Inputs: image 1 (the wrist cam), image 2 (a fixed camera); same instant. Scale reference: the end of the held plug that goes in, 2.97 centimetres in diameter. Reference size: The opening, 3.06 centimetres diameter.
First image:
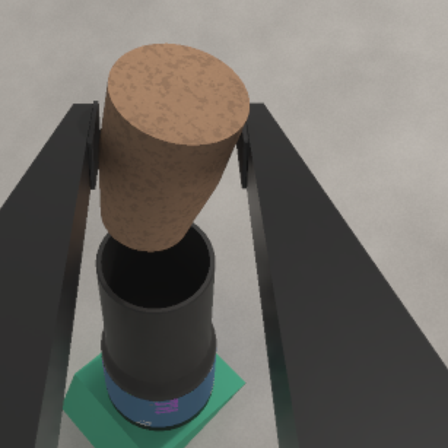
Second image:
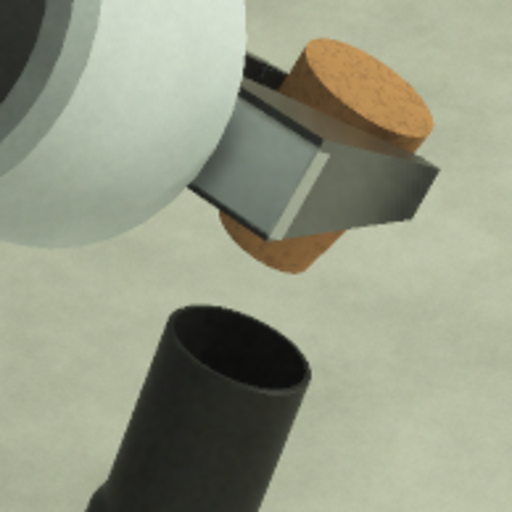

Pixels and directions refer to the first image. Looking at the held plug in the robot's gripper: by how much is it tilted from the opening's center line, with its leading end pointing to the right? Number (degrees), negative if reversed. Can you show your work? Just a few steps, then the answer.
Leading end at (144, 214)
30 mm back along its center line: (167, 133)
If it were straight, that would be at (140, 139)
The difference has a component of 27.1 px to the right
At about 4.42 px/mm, that's 27.1 / 4.42 = 6.1 mm
Its rear end leans asin(6.1 / 30) = 12° that way, so its leading end points to the left
So: -12

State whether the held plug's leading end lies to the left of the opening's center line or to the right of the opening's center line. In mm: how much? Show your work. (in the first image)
Leading end at (144, 214), opening at (155, 259)
Gap along the axis ≈ 28.2 mm
Pushed straight in, it lands at (147, 272)
Its miss has a component of 8.3 px to the left
Scale that way ≈ 3.59 px/mm
Offset = 8.3 / 3.59 = 2.3 mm
So: Left, 2.3 mm

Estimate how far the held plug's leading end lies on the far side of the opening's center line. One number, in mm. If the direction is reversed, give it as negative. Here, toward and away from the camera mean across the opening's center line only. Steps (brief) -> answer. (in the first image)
The first image: leading end at (144, 214), opening at (155, 259)
The second image: leading end at (263, 237), opening at (239, 347)
Let g be the gap along the axis, d the offset away from the first image's camera, and s the offset to the right in the first image
s ≈ -2.3 mm
In the first image it looks 11.4 mm out along the axis: 0.52 g + 0.85 d + 0.01 s = 11.4
In the second image it looks 23.9 mm out along the axis: 0.89 g + 0.42 d - 0.17 s = 23.9
Solving: g = 28.2 mm, d = -3.8 mm
So: -3.8

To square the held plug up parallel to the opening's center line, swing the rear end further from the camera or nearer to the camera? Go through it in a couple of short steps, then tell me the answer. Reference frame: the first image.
Leading end at (144, 214)
30 mm back along its center line: (167, 133)
If it were straight, that would be at (140, 139)
The difference has a component of 6.2 px further from the camera
At about 3.39 px/mm, that's 6.2 / 3.39 = 1.8 mm
Its rear end leans asin(1.8 / 30) = 3° that way, so its leading end points nearer to the camera
So: Nearer

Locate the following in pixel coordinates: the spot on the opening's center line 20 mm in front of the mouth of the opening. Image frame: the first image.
(154, 219)

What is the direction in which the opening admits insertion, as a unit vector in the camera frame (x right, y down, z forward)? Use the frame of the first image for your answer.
[0.00, 0.63, 0.77]

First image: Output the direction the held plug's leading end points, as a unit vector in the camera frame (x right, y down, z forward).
[-0.20, 0.68, 0.71]

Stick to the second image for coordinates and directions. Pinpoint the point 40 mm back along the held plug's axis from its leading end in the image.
(361, 98)

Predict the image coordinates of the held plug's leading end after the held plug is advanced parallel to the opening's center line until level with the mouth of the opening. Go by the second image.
(221, 346)
